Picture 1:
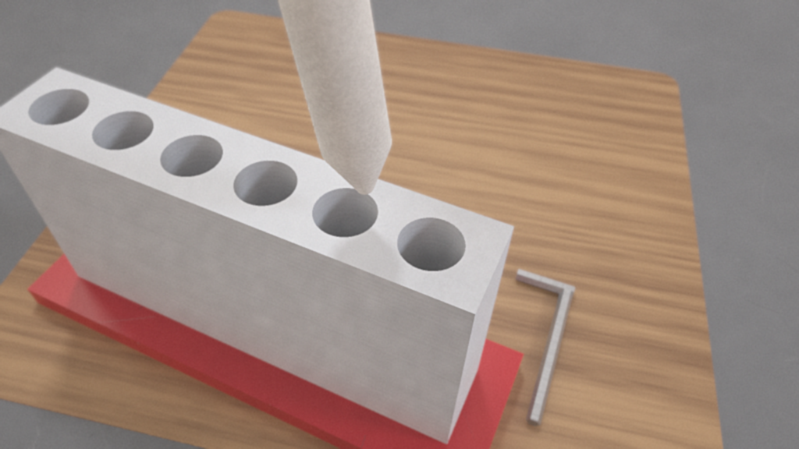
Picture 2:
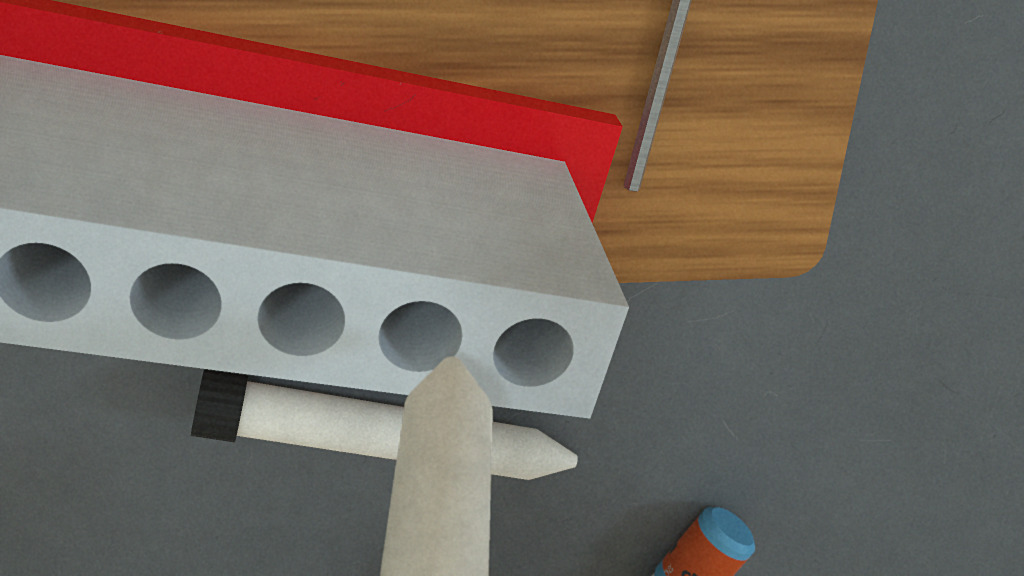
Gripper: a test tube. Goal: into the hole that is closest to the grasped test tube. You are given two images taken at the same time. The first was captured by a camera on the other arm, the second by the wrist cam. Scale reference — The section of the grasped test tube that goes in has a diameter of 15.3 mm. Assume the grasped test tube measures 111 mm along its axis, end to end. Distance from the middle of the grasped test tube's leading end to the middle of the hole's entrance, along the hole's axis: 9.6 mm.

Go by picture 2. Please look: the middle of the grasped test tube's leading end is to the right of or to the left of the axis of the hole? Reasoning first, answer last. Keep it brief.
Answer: Tip at [452, 364], hole at [420, 337]
Gap along the axis ≈ 9.6 mm
Pushed straight in, it lands at [448, 336]
Its miss has a component of 27.4 px to the right
Scale that way ≈ 5.25 px/mm
Offset = 27.4 / 5.25 = 5.2 mm
Answer: right
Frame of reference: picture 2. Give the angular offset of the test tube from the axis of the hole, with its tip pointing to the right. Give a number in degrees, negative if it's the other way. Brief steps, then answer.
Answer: Tip at [452, 364]
30 mm back along its center line: [442, 477]
If it were straight, that would be at [466, 470]
The difference has a component of 24.6 px to the left
At about 6.33 px/mm, that's 24.6 / 6.33 = 3.9 mm
Its tail end leans asin(3.9 / 30) = 7° that way, so its tip points to the right
Answer: 7
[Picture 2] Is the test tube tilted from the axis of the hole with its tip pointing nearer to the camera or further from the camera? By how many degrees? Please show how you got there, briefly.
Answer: If it were straight, the test tube would be seen about 34° from end-on
It's seen about 36° from end-on
Its tail end leans 36 - 34 = 2° further from the camera, so its tip points nearer to the camera
Answer: nearer, 2°
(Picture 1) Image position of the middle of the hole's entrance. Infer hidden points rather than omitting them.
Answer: [345, 211]
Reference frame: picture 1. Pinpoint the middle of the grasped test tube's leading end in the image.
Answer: [365, 188]
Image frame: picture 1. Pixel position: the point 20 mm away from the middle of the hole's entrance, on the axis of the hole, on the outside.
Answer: [341, 150]
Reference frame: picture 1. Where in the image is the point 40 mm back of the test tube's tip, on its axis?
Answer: [332, 38]
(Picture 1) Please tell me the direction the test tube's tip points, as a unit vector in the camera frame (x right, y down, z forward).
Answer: [0.11, 0.64, 0.76]
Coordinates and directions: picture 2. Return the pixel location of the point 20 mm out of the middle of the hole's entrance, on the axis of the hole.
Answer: [426, 398]
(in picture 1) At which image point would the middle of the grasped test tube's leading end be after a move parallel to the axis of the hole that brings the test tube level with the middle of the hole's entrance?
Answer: [366, 216]
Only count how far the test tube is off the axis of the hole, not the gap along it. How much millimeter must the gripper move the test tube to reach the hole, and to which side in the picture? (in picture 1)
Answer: 5.0 mm to the left
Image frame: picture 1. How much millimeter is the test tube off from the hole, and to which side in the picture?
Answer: 5.0 mm to the right
